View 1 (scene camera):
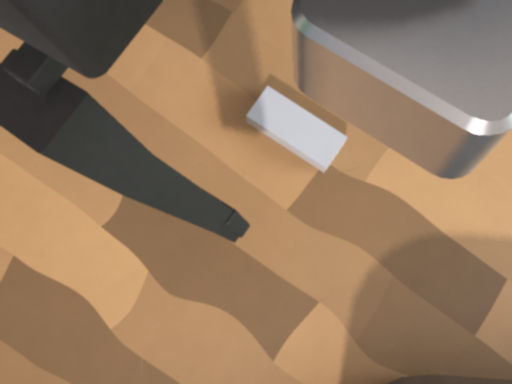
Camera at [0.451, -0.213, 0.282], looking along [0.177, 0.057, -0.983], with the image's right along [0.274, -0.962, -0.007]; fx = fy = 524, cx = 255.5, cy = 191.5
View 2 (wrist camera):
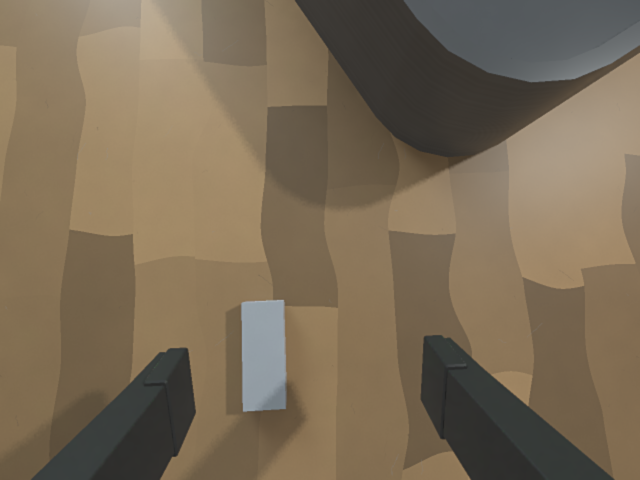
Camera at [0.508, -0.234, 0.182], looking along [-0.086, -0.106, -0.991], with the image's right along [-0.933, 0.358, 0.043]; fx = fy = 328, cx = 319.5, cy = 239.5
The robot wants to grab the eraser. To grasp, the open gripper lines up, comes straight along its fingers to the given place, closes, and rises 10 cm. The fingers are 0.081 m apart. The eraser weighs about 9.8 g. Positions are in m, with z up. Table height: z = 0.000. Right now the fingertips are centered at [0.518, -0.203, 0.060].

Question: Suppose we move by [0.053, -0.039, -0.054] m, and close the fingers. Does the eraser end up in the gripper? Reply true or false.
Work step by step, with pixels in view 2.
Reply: Open fingertips: [104, 315] and [263, 308]
Their height above the table: 0.006 m
Way in: a finger hits the eraser at [275, 340].
Answer: false

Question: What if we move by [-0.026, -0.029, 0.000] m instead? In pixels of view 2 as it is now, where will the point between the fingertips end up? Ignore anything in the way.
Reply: [346, 270]

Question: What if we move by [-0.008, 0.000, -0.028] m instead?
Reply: [325, 350]
